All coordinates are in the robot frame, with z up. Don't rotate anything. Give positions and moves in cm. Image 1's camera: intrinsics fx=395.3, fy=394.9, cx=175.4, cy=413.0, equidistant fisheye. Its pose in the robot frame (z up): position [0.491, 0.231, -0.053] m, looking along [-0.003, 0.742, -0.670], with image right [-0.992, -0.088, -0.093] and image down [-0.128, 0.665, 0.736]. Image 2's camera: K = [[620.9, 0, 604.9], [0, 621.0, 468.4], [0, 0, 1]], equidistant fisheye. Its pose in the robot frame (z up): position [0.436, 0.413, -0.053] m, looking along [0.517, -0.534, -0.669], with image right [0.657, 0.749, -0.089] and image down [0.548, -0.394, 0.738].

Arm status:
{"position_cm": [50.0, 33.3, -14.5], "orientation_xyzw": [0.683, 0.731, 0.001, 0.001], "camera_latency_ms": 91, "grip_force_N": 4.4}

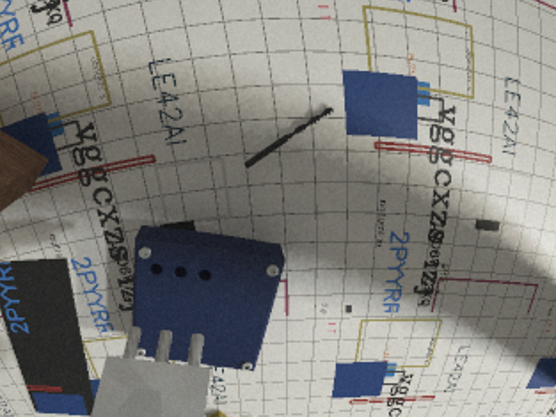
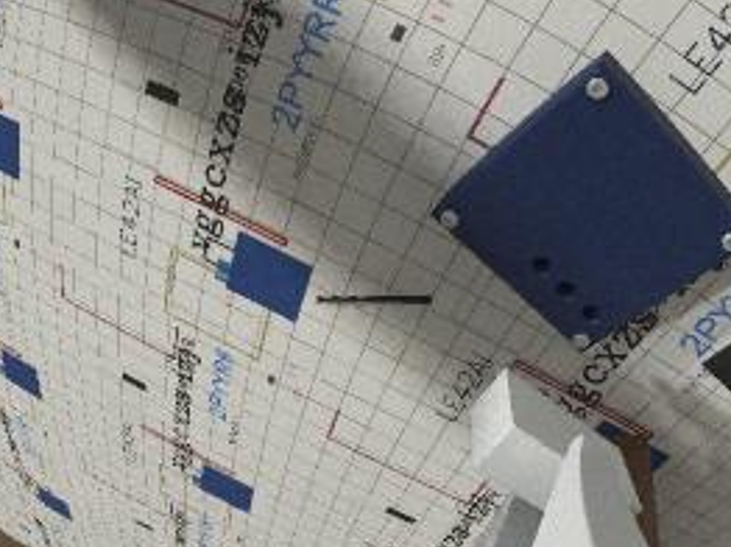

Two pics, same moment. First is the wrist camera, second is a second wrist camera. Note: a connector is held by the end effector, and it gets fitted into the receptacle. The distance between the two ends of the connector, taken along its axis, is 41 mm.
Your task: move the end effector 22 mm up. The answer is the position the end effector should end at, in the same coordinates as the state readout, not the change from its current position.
[50.0, 33.3, -12.3]
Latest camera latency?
91 ms
